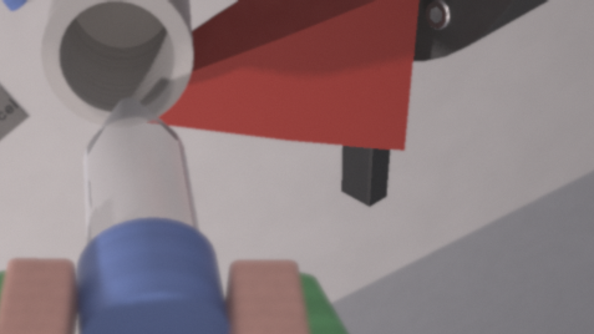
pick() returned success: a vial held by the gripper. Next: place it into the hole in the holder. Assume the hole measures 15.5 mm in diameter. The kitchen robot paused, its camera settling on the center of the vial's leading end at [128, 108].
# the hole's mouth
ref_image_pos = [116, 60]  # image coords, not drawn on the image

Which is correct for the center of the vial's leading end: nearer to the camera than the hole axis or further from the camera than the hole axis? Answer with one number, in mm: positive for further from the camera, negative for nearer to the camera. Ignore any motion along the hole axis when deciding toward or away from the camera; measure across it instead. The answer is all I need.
6.2
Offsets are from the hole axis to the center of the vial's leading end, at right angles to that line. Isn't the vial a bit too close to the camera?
No
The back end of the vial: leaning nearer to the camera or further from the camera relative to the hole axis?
Further
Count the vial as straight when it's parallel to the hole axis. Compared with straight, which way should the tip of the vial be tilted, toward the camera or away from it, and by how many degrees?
Away from the camera, 2°
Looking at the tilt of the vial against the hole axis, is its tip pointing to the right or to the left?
Left
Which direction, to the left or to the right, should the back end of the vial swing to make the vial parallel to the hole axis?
Left
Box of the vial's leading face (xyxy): [117, 97, 140, 118]
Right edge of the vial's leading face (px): [140, 108]
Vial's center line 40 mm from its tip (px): [153, 330]
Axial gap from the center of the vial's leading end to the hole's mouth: 1.1 mm
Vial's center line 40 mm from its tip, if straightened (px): [117, 322]
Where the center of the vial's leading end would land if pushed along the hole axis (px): [129, 103]
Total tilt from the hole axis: 6°
